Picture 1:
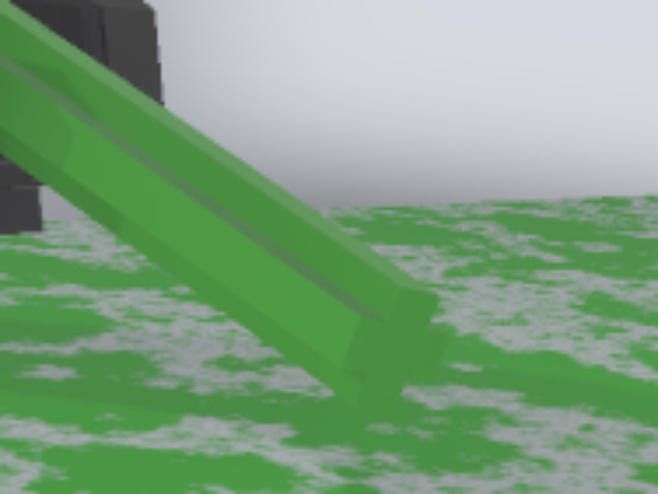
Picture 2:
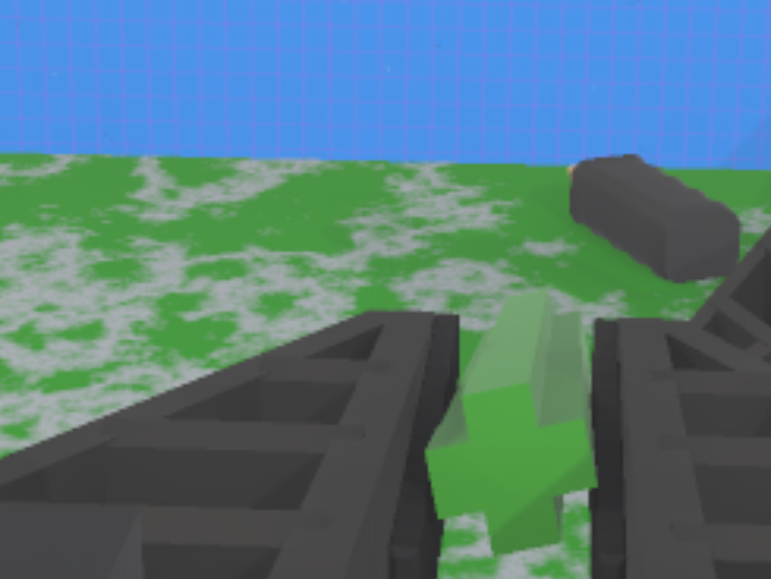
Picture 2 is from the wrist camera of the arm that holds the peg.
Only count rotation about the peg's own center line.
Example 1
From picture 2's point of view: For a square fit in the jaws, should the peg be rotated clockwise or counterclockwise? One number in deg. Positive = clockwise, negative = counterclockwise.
13.3
